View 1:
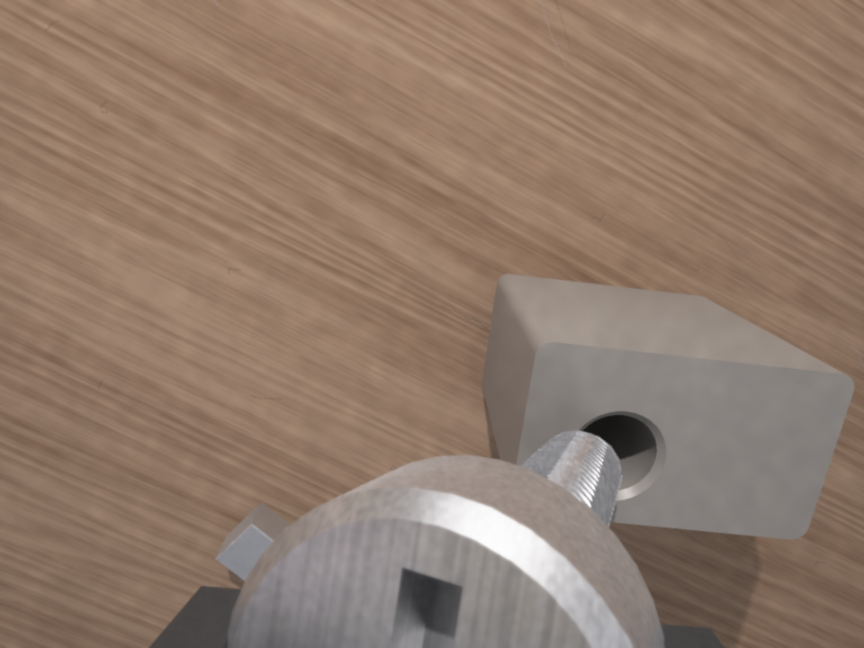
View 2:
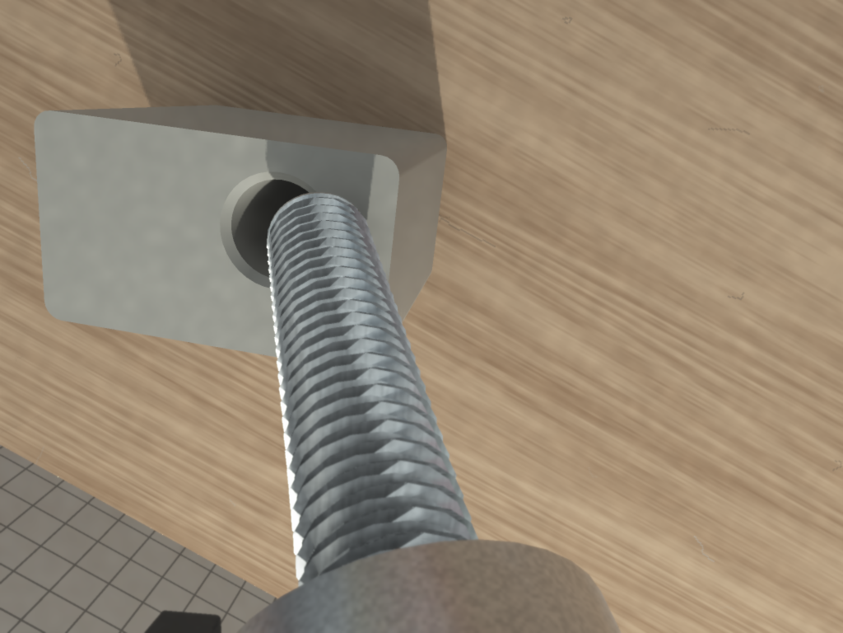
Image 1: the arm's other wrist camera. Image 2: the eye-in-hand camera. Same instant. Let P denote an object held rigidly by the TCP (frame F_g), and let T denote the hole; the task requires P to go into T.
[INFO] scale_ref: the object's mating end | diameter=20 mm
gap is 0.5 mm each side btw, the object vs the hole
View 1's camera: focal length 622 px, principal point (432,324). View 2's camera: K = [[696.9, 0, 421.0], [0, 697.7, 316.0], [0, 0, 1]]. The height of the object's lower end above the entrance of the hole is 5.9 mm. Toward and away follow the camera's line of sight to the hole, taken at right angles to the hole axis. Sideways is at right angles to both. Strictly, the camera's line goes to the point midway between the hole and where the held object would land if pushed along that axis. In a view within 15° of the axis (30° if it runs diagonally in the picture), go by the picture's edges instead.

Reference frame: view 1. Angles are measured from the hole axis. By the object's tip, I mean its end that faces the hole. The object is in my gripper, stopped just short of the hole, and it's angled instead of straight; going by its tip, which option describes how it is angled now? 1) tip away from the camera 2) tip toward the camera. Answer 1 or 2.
1
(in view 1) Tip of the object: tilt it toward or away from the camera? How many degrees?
Toward, 25.6°
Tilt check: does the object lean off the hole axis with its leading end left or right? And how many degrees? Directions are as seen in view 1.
Right, 10.0 deg
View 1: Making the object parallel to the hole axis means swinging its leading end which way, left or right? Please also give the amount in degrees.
Left, 10.0 deg
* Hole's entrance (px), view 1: (616,457)
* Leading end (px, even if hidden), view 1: (579,471)
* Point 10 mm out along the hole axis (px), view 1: (629,478)
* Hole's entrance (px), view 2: (276,232)
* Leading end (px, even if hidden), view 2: (318,236)
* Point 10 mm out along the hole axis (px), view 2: (258,241)
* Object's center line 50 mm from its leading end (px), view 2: (354,405)
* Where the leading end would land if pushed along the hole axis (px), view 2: (326,231)
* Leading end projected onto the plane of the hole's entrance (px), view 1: (573,459)
